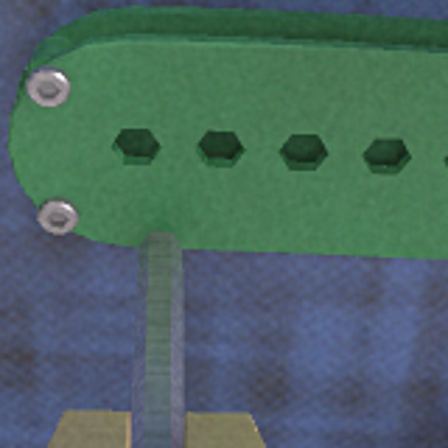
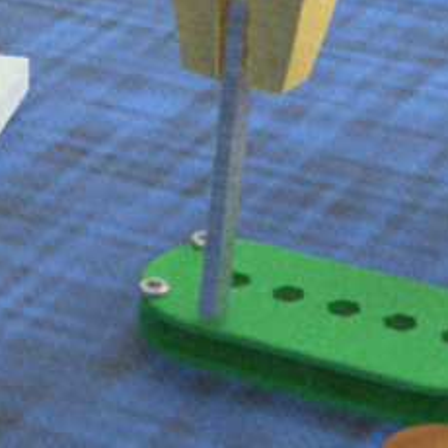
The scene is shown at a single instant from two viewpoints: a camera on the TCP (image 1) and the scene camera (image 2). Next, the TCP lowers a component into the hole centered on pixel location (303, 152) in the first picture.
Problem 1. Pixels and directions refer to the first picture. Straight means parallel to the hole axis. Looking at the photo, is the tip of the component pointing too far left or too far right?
It's pointing too far left.
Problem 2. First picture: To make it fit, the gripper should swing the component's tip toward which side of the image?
Right
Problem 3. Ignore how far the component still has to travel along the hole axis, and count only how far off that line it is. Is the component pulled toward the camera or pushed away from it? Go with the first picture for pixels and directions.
pushed
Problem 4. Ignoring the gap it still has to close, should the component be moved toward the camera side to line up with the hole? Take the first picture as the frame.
Yes
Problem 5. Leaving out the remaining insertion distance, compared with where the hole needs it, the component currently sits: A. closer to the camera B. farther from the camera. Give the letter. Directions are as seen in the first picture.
B
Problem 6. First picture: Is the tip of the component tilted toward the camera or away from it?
away
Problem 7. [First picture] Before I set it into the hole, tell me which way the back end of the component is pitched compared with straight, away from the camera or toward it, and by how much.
Toward the camera by 7°
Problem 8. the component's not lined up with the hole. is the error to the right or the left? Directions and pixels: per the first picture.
to the left
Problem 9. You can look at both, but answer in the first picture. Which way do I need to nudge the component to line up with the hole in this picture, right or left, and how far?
Right, 16.3 mm
